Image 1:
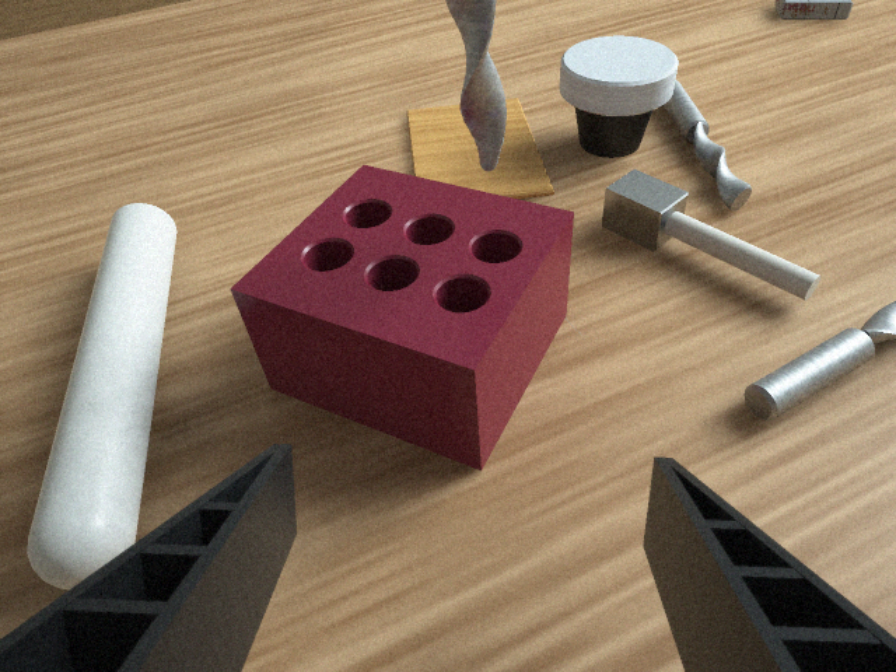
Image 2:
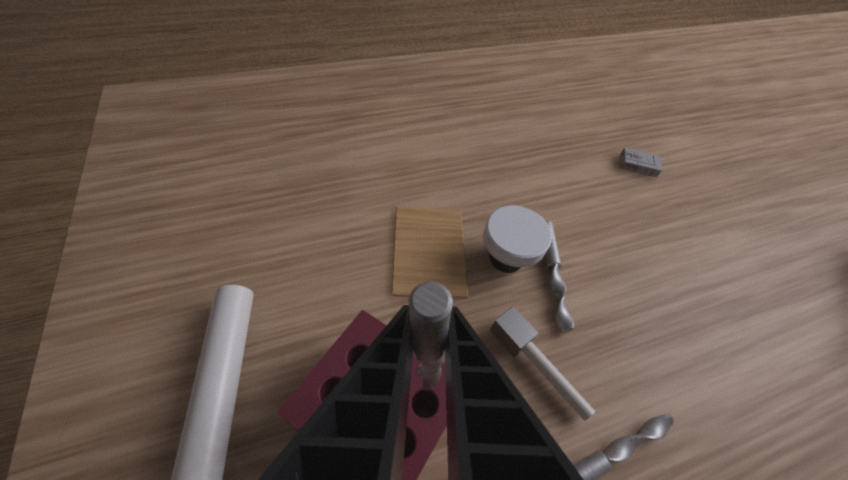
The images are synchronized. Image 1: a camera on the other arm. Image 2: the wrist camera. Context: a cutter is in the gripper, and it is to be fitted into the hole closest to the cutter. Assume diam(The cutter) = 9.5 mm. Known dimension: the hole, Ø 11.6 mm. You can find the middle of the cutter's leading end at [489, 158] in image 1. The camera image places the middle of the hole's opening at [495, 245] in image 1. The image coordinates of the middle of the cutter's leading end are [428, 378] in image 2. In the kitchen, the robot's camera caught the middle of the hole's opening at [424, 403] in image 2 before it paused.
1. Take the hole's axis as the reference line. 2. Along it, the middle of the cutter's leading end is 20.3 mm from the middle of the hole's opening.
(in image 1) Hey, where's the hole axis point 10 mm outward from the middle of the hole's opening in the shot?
[494, 210]

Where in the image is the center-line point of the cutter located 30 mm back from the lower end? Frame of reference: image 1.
[473, 21]

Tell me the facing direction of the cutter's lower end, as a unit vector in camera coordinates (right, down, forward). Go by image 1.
[0.13, 0.64, 0.76]

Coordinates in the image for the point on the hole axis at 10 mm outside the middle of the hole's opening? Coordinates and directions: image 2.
[426, 397]

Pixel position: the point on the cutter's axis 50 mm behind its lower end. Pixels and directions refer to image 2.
[429, 340]

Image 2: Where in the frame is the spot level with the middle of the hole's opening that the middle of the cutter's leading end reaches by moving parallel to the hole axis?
[424, 391]

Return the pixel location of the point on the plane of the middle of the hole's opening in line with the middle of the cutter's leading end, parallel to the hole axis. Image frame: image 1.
[491, 233]

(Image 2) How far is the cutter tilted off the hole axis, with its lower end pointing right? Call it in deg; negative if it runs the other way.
5

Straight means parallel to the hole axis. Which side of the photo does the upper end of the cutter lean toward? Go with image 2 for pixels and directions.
The left.

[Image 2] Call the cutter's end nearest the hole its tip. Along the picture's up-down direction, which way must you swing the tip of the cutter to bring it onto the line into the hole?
Downward

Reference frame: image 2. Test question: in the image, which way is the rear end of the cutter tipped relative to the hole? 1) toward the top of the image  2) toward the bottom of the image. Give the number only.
2

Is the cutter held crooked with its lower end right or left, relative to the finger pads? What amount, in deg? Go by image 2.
0 degrees

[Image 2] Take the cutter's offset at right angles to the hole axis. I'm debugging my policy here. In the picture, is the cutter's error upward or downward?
Upward

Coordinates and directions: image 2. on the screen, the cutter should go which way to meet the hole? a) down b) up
a

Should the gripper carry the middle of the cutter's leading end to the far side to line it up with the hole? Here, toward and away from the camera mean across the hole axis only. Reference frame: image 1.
No
